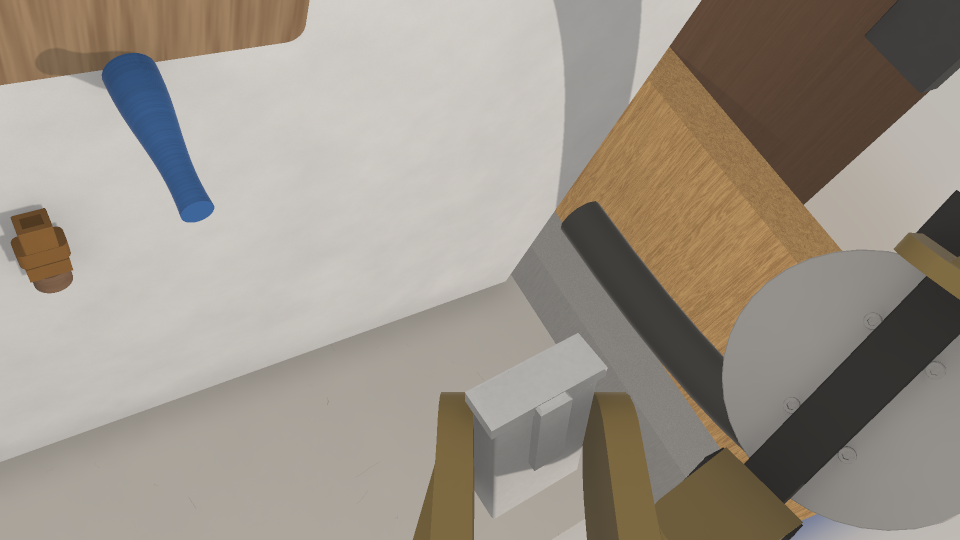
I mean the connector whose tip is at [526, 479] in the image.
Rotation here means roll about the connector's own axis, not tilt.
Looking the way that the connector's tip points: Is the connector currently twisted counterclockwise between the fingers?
yes

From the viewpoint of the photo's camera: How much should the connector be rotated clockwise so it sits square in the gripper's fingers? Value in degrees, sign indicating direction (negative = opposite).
31

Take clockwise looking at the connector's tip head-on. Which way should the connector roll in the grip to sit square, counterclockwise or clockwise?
counterclockwise

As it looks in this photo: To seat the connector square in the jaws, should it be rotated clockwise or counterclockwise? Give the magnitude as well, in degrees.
31 deg clockwise
